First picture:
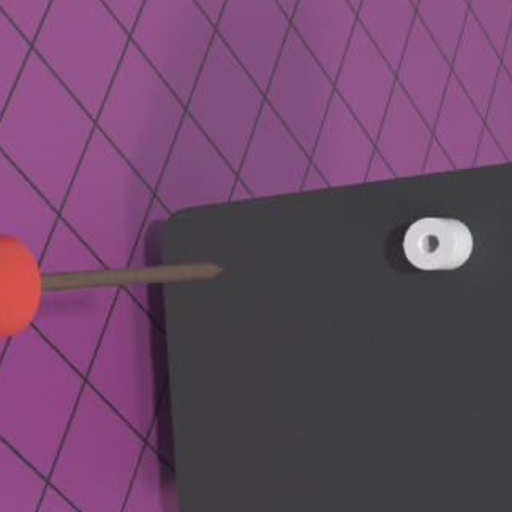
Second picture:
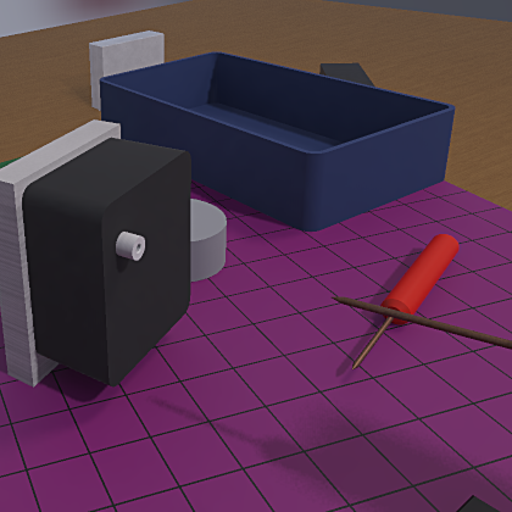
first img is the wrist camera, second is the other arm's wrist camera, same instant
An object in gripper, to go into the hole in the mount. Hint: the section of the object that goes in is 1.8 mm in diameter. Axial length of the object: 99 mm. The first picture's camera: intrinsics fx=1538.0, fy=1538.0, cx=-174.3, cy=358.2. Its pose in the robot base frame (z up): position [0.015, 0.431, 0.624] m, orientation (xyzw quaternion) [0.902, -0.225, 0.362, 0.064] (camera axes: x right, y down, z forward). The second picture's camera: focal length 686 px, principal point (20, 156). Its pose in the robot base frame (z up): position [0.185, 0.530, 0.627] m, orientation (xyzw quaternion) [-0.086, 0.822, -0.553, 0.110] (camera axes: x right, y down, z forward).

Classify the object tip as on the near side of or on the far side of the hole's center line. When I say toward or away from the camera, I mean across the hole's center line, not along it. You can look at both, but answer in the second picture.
Far side

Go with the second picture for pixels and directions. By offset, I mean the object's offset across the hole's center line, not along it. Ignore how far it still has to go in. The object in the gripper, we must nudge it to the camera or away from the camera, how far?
To the camera, 3 mm.

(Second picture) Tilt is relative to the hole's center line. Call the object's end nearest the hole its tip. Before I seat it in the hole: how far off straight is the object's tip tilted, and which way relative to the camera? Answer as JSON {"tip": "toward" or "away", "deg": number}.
{"tip": "toward", "deg": 2}

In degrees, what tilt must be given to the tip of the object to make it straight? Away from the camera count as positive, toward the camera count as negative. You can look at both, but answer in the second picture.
+2°

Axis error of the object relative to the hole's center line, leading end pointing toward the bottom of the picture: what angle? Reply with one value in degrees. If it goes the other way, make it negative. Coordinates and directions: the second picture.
1
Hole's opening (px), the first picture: (428, 243)
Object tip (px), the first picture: (222, 269)
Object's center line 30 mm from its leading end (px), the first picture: (58, 281)
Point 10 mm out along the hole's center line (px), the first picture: (393, 243)
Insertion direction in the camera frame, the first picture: [0.73, -0.04, 0.68]
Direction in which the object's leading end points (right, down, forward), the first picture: [0.73, -0.08, 0.68]
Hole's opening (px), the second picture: (138, 248)
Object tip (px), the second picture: (330, 297)
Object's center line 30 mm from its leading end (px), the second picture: (477, 336)
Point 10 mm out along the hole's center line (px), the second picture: (170, 257)
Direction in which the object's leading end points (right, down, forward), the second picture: [-0.79, -0.16, 0.59]
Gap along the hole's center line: 51 mm
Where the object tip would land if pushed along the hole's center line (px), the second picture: (144, 243)
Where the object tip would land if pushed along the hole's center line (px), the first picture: (429, 268)

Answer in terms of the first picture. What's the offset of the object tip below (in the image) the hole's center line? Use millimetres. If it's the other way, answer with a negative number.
3

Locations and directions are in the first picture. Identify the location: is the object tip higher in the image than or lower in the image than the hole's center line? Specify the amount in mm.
Lower, 3 mm
